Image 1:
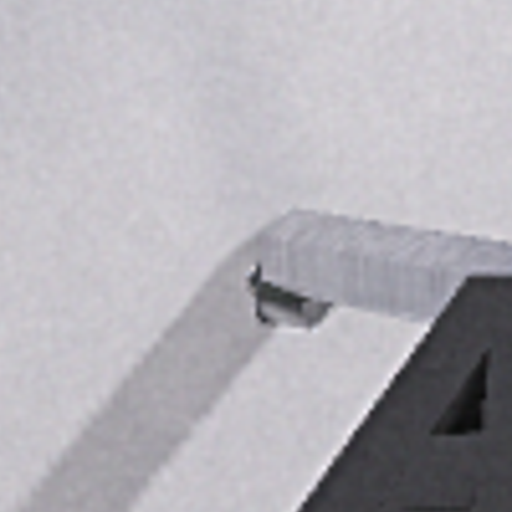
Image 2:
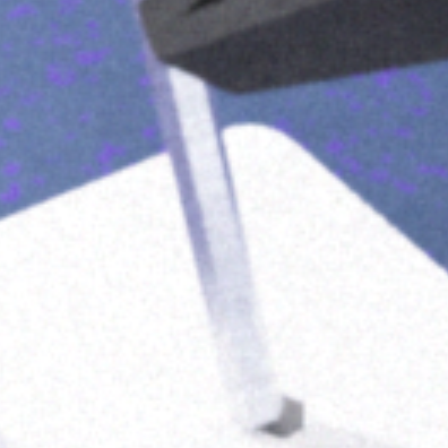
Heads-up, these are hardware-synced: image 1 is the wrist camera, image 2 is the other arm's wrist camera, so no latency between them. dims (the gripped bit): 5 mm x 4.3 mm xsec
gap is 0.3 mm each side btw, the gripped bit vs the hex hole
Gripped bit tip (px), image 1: (294, 250)
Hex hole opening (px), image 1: (297, 285)
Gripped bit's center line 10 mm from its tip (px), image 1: (373, 266)
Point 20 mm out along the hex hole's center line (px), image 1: (341, 381)
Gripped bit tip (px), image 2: (257, 415)
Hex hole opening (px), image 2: (280, 413)
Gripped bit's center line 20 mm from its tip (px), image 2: (211, 211)
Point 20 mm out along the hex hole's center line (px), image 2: (283, 244)
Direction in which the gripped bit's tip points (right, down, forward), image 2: [0.21, 0.91, 0.35]
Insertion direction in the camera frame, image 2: [0.02, 0.79, 0.61]
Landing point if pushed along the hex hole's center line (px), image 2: (257, 422)
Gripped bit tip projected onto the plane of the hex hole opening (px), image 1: (292, 247)
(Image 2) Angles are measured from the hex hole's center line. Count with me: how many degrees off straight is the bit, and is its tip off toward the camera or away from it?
16 degrees, toward the camera.
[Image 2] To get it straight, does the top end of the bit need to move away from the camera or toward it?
Toward
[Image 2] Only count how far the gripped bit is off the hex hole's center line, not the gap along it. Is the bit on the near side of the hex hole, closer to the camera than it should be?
Yes
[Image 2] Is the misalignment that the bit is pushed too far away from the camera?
No
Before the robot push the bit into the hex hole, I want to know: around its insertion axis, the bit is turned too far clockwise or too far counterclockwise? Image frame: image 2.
Too far clockwise
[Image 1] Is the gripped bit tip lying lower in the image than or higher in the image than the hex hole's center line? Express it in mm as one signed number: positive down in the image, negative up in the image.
-2.2
